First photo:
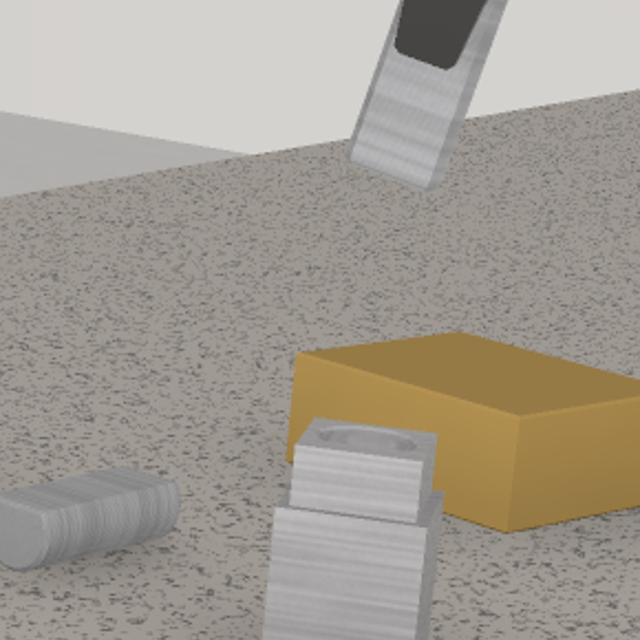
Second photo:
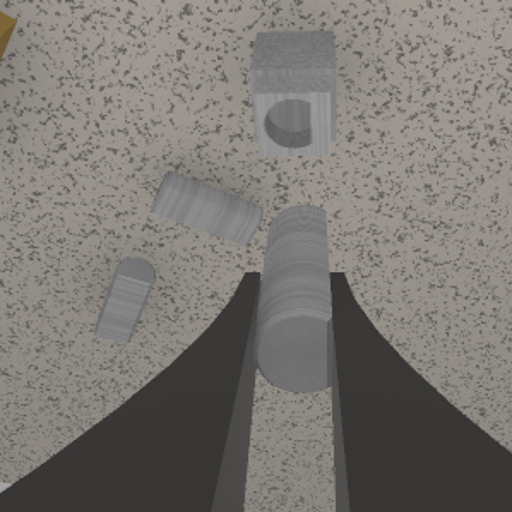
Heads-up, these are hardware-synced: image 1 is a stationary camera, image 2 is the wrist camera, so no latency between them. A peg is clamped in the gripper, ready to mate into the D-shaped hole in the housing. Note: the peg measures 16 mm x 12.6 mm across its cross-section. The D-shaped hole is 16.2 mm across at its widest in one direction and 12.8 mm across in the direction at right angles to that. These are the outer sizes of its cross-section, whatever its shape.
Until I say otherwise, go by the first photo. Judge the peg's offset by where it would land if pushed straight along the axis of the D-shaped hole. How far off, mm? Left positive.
0.7 mm
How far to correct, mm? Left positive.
-0.7 mm
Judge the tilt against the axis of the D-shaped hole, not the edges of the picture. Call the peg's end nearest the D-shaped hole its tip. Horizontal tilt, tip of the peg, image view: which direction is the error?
Left
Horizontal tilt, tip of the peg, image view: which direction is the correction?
Right
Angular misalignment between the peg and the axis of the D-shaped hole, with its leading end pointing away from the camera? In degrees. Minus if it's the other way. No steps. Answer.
2.4
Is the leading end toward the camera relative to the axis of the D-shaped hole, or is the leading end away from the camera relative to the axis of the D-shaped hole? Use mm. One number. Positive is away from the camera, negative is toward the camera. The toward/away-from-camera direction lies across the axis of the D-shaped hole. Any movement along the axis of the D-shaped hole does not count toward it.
-3.6
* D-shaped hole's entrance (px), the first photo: (367, 439)
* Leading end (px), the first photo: (390, 174)
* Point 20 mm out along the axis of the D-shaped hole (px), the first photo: (379, 320)
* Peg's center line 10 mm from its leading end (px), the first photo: (411, 116)
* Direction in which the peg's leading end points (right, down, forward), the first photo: [-0.30, 0.91, 0.29]
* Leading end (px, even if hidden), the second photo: (304, 236)
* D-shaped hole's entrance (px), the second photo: (293, 125)
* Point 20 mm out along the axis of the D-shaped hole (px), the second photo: (291, 168)
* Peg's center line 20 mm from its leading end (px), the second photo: (303, 290)
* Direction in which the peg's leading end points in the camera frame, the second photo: [0.00, -0.28, 0.96]
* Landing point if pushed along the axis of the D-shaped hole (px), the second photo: (306, 126)
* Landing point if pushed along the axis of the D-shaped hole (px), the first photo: (362, 443)
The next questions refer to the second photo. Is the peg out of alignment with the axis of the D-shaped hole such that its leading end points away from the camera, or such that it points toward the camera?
Away
